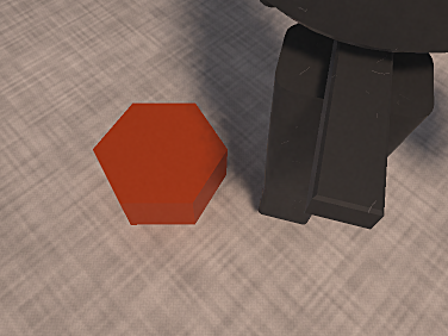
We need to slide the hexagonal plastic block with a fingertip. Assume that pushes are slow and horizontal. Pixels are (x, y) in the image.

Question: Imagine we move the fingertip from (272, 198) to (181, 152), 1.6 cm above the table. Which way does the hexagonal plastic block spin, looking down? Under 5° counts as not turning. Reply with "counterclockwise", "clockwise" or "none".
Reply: counterclockwise
